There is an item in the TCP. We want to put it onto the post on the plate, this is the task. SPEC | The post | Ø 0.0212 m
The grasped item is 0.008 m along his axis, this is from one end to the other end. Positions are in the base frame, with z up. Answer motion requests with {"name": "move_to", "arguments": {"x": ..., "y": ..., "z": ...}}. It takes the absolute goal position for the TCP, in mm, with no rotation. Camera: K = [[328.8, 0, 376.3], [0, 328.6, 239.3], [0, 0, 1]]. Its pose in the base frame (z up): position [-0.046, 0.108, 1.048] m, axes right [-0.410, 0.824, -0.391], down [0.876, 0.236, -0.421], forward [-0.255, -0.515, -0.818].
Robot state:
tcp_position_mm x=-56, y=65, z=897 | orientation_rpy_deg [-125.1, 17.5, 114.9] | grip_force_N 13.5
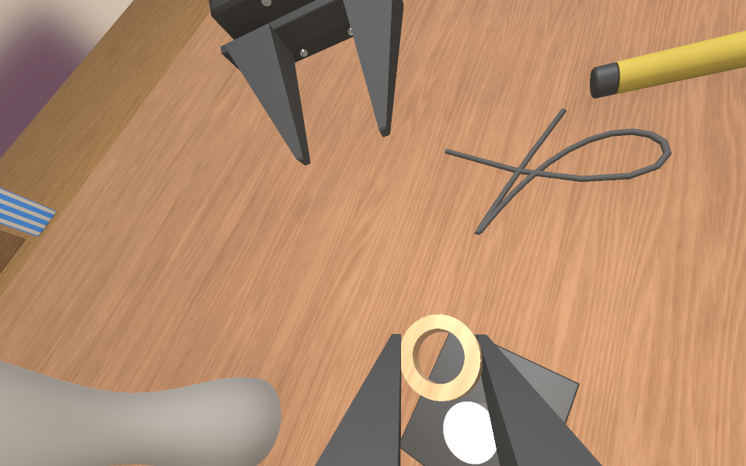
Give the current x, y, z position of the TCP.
x=-56, y=65, z=897
